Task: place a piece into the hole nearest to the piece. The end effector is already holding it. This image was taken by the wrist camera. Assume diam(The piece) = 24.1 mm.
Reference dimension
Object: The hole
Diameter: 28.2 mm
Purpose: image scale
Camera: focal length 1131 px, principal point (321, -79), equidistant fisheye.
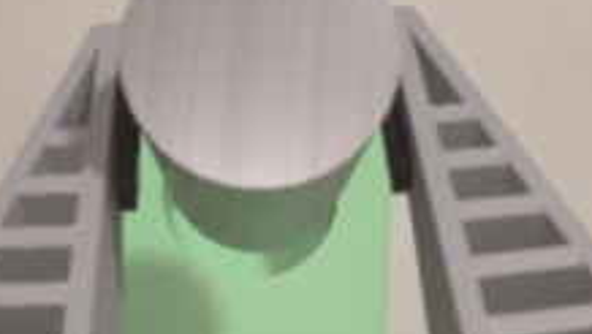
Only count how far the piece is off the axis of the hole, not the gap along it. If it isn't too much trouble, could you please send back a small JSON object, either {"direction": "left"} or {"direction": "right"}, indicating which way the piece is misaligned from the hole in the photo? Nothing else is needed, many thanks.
{"direction": "right"}
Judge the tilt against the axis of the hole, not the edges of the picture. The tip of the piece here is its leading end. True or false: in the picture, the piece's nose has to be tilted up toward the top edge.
True
